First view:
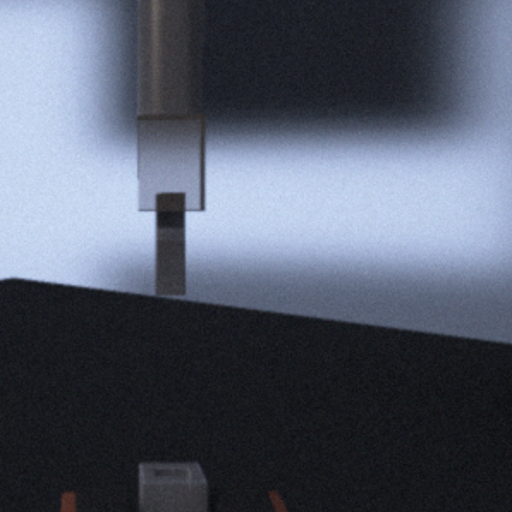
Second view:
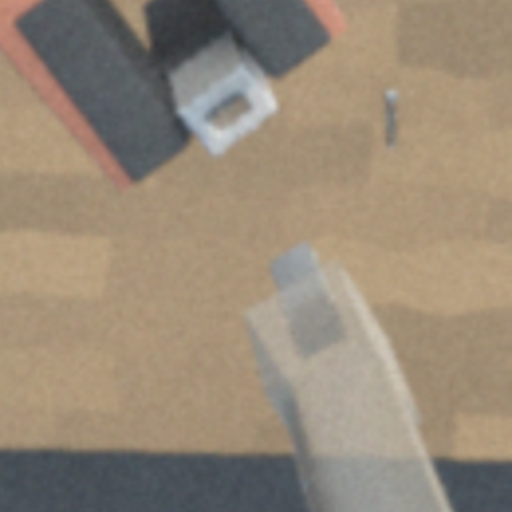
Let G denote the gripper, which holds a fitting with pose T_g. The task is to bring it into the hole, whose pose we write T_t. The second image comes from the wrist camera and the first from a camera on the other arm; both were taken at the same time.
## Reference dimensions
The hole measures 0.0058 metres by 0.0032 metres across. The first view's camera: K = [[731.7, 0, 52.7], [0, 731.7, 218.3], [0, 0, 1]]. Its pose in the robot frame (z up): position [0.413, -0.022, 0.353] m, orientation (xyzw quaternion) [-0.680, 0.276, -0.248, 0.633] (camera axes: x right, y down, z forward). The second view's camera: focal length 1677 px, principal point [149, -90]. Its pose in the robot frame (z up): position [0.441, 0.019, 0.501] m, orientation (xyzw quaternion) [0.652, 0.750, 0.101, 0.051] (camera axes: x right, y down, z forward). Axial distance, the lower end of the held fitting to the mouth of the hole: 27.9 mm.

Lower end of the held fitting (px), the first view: [170, 294]
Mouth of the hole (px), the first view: [171, 471]
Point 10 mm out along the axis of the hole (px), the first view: [171, 412]
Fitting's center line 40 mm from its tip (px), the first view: [170, 62]
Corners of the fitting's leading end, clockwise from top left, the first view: [155, 293], [184, 293], [185, 295], [155, 295]
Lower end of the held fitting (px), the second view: [292, 260]
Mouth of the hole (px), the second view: [228, 112]
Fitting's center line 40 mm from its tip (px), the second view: [363, 465]
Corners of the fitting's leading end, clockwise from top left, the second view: [267, 262], [307, 239], [318, 257], [278, 280]
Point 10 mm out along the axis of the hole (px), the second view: [237, 140]
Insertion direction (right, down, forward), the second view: [-0.06, -0.22, 0.97]
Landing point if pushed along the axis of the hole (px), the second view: [262, 167]
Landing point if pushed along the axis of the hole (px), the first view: [170, 451]
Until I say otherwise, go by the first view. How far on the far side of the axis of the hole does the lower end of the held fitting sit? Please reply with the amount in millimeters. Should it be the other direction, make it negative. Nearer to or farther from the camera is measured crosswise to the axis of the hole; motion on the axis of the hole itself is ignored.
8.5
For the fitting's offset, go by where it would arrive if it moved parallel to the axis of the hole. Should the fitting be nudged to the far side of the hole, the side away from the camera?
No
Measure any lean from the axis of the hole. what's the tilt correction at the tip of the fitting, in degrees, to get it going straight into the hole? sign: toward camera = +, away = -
-2.0°
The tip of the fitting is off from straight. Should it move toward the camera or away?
away
